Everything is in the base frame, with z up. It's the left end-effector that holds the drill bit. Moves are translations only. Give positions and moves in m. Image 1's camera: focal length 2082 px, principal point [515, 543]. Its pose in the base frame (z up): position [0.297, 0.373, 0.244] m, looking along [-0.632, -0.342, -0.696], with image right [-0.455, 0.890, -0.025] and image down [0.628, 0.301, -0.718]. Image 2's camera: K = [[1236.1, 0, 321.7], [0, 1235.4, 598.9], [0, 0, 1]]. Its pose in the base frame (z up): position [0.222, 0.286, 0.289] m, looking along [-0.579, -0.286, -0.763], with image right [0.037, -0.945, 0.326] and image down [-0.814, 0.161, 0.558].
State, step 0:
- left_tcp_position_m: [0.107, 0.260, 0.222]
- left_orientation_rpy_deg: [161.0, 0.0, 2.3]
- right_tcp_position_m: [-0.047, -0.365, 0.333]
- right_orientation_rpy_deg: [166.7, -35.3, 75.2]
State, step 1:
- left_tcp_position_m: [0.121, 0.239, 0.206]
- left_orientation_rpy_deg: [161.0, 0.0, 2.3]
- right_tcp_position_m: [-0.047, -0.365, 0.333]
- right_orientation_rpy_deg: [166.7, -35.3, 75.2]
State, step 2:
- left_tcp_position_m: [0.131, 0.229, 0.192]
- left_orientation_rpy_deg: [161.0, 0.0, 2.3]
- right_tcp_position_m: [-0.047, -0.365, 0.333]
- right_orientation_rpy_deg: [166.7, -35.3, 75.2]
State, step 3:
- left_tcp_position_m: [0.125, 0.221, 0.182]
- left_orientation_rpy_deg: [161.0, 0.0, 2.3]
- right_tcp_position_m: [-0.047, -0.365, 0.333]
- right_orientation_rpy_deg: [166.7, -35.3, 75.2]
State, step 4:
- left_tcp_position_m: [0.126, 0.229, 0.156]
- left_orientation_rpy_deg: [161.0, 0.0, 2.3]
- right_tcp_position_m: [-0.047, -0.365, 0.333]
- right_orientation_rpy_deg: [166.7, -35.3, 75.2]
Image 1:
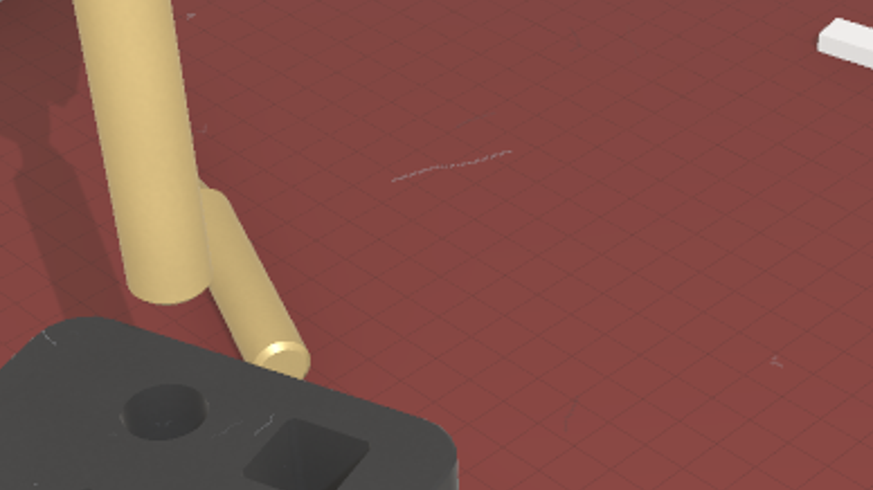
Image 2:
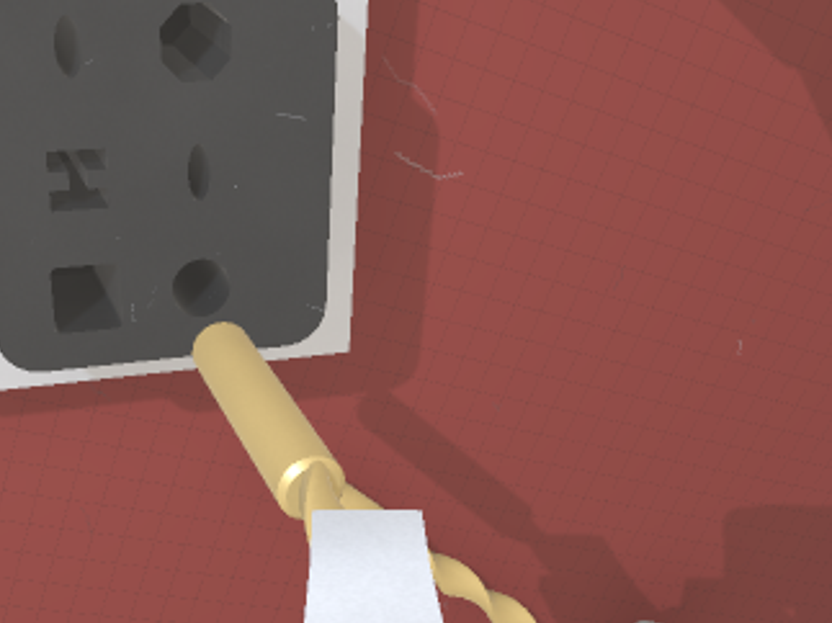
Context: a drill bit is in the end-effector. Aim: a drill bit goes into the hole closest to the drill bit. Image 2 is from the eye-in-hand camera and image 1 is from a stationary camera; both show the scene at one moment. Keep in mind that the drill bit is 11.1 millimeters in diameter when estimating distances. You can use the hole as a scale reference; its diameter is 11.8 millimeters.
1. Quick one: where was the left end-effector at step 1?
[0.121, 0.239, 0.206]
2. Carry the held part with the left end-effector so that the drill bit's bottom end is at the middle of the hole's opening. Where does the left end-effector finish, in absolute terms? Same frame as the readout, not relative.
[0.130, 0.228, 0.137]
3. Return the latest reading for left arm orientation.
[161.0, 0.0, 2.3]
